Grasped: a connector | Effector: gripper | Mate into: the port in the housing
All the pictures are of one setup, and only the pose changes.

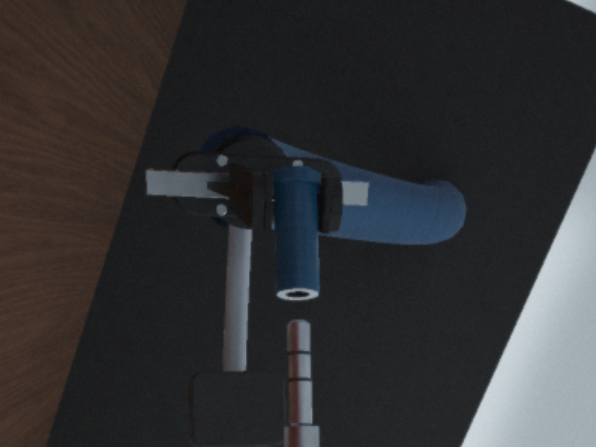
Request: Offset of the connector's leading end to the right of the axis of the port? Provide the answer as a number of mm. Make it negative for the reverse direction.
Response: 0.0
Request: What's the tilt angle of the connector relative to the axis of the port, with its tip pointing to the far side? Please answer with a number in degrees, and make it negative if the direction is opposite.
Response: 0
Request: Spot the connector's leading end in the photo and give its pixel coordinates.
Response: (298, 321)

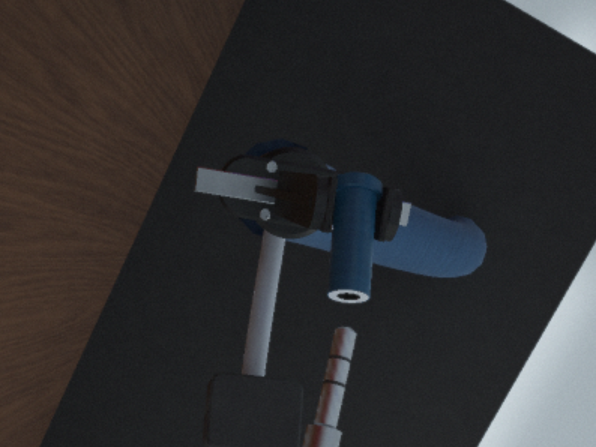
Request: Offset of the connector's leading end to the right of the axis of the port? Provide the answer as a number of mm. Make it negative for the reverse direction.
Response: 0.1
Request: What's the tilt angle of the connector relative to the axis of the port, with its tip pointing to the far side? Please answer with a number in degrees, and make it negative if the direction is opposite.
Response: 3
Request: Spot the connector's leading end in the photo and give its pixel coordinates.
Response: (346, 329)

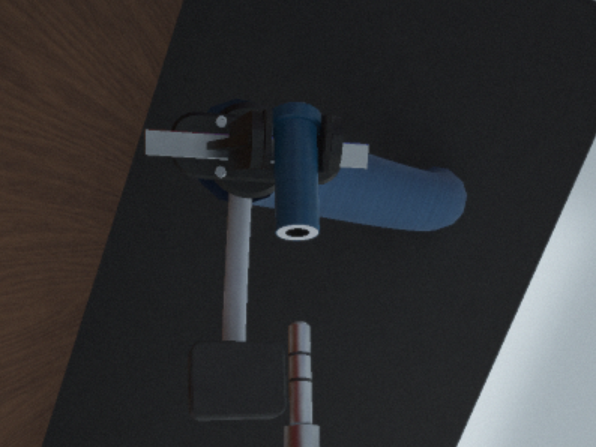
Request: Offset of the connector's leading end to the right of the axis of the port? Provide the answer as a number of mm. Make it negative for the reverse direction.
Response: -0.2
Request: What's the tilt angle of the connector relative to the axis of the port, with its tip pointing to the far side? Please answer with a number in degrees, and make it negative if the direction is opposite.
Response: 3
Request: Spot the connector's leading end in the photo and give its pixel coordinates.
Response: (298, 323)

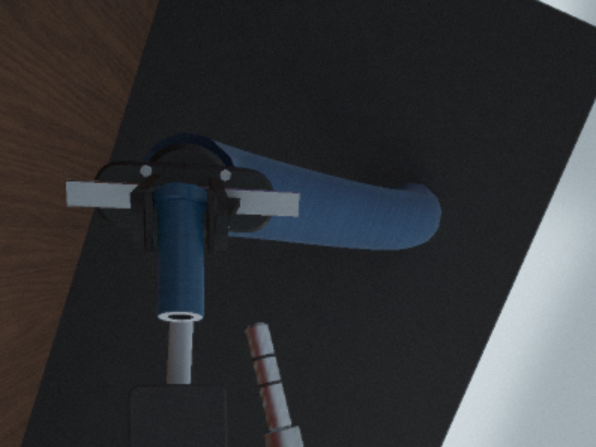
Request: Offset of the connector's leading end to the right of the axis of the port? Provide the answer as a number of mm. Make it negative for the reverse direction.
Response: 20.3
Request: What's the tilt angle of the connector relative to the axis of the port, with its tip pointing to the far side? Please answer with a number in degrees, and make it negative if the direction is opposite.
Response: -4
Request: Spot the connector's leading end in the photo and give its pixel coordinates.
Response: (255, 324)

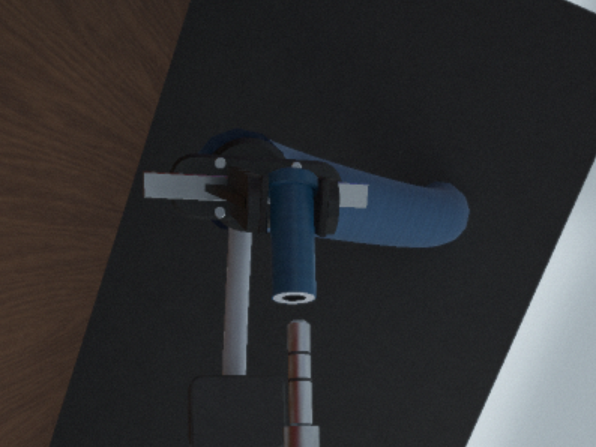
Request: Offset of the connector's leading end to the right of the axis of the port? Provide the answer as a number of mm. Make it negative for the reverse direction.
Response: 1.1
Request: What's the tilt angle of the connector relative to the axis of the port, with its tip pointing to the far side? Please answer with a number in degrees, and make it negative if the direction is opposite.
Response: 0
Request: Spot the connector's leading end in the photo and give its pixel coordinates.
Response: (298, 321)

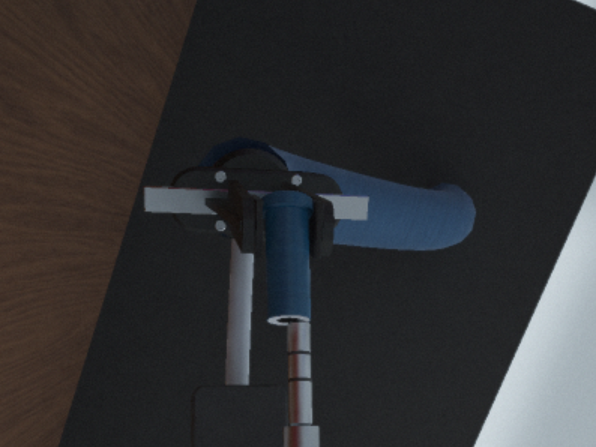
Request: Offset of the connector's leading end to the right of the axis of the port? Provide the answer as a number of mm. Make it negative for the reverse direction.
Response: 2.7
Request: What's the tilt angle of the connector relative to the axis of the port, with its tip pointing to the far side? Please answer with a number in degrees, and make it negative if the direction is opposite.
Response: 0
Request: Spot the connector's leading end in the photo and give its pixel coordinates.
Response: (298, 321)

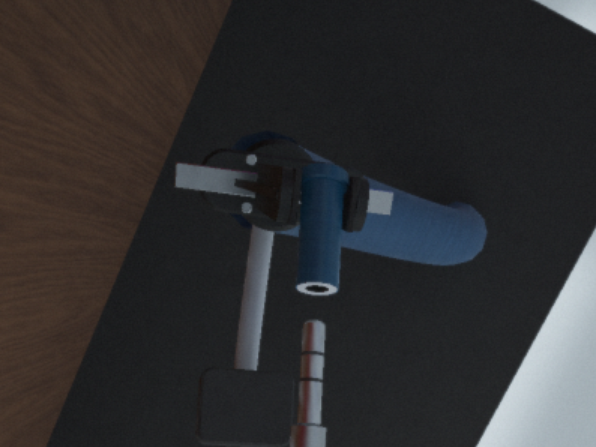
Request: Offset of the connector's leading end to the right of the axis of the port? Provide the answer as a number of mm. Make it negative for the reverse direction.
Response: -0.2
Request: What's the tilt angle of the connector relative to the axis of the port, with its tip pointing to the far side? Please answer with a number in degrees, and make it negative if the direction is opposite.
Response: -1
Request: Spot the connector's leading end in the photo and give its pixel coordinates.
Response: (314, 322)
